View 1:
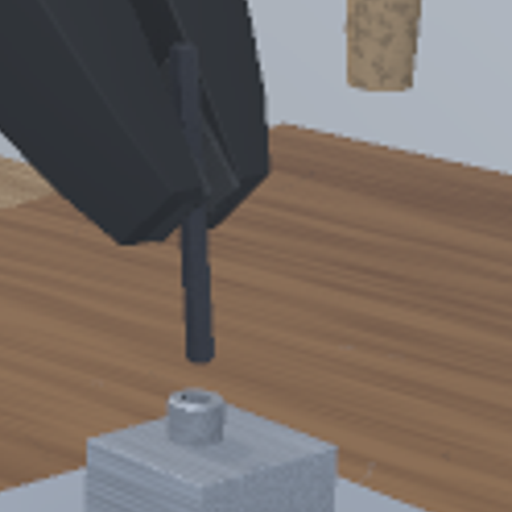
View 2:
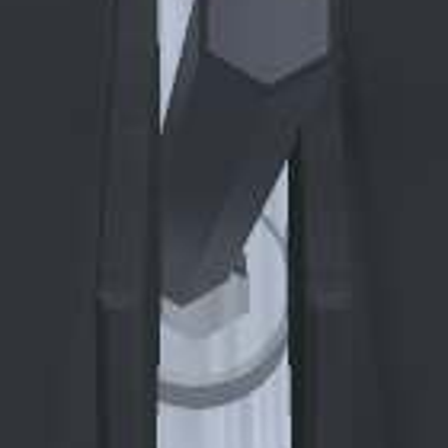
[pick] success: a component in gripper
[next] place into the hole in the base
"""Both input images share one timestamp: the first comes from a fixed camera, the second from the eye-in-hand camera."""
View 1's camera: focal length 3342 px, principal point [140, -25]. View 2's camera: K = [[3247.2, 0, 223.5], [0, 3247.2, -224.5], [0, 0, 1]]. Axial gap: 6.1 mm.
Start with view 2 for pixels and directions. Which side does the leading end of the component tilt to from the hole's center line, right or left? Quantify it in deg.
3° left

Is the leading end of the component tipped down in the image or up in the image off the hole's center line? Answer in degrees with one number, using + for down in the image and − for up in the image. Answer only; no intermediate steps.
-5
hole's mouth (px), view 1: [196, 398]
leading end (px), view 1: [201, 360]
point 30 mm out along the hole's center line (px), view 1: [205, 216]
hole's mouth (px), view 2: [196, 284]
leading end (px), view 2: [181, 255]
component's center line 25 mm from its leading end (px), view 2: [215, 164]
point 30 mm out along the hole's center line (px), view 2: [189, 114]
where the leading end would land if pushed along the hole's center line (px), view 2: [183, 284]
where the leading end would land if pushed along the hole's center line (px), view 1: [199, 397]
